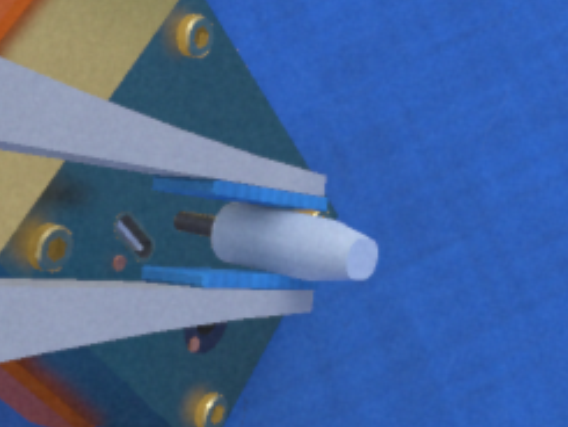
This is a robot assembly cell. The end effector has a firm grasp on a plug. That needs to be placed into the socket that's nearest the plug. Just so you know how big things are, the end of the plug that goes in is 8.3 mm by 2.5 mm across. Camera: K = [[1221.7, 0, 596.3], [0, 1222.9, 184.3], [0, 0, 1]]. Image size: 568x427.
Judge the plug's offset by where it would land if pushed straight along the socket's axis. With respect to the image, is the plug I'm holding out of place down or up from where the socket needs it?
up

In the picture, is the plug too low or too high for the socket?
It's too high in the picture.

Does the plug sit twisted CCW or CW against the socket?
It sits twisted 31° CCW.

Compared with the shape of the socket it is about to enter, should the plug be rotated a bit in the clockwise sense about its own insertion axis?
Yes

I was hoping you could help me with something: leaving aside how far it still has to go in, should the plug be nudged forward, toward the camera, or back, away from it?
back

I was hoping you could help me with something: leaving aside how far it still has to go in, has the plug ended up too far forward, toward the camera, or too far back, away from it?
forward

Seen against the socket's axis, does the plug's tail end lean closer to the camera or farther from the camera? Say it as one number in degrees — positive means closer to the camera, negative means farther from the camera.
0
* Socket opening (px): (134,237)
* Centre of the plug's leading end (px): (193,222)
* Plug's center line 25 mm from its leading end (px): (356,257)
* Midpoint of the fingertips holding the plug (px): (295,241)
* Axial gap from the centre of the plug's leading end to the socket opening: 10.6 mm
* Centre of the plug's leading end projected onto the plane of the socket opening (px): (129,208)
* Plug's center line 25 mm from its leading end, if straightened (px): (356,257)
